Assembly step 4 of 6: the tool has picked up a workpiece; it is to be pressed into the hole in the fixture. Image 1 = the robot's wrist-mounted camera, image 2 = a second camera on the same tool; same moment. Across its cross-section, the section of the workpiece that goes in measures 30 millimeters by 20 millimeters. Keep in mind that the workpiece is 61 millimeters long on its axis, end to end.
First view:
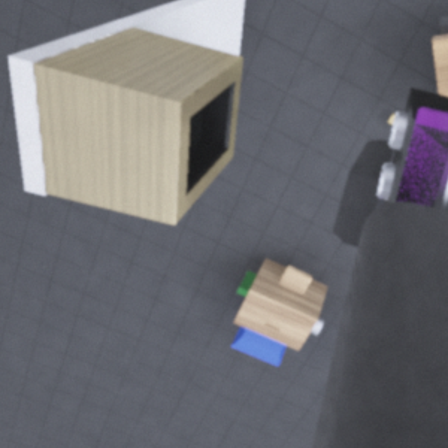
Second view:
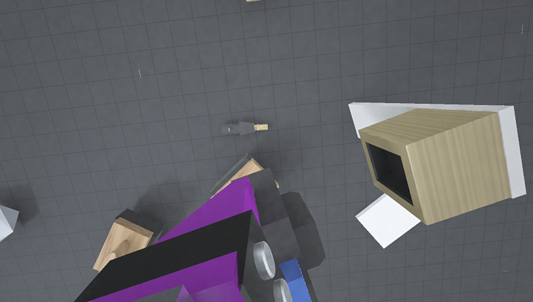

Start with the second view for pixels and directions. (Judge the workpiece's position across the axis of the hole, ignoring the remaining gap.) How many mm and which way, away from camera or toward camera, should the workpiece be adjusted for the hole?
11.2 mm away from the camera.

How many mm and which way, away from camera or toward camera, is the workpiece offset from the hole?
11.2 mm toward the camera.

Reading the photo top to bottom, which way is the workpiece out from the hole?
Toward the bottom

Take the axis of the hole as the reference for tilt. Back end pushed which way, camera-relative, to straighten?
Away from the camera.

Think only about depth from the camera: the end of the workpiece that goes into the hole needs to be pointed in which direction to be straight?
Toward the camera
